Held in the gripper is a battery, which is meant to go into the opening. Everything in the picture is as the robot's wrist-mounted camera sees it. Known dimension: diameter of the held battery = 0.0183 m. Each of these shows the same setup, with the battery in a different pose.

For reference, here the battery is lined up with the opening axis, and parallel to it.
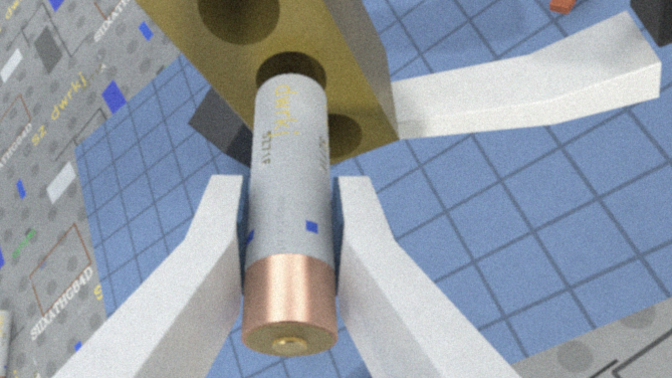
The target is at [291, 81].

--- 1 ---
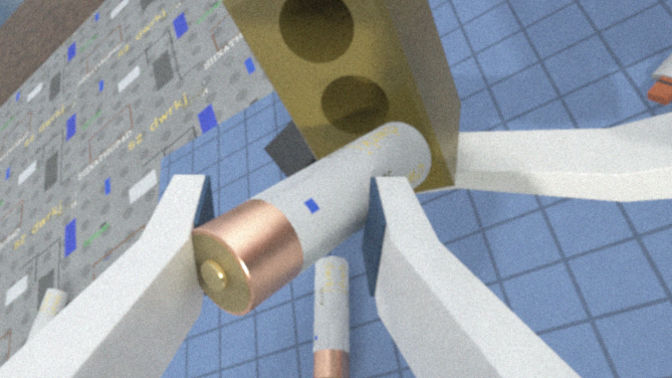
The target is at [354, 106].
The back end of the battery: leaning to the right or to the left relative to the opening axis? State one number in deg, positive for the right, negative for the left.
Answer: -27
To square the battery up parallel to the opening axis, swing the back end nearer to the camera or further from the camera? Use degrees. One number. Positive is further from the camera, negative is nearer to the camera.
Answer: 11
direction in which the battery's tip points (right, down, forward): [0.65, -0.45, 0.62]

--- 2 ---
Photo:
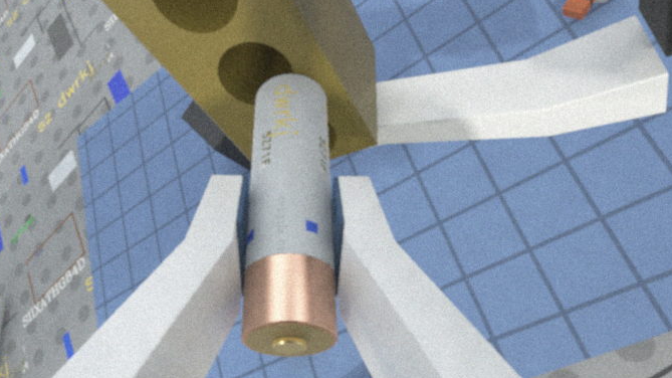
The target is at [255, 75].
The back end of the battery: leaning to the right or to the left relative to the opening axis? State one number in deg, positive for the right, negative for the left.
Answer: 4
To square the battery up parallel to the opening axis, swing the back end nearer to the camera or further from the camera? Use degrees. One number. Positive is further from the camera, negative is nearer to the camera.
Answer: 1
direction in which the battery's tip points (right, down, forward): [0.00, -0.85, 0.53]
